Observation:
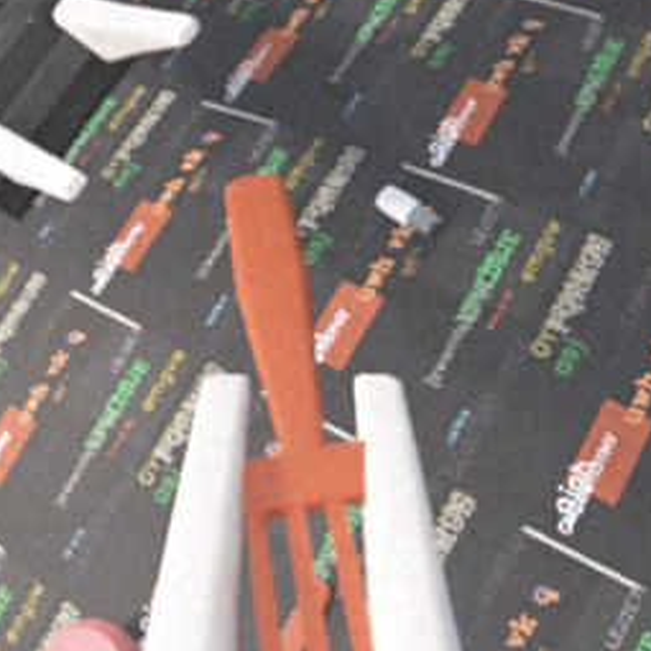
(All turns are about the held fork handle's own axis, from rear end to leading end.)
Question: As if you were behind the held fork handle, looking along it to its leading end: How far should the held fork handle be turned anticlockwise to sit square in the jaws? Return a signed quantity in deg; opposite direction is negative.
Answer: -7
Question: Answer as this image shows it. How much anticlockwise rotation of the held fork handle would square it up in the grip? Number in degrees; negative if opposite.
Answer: -7
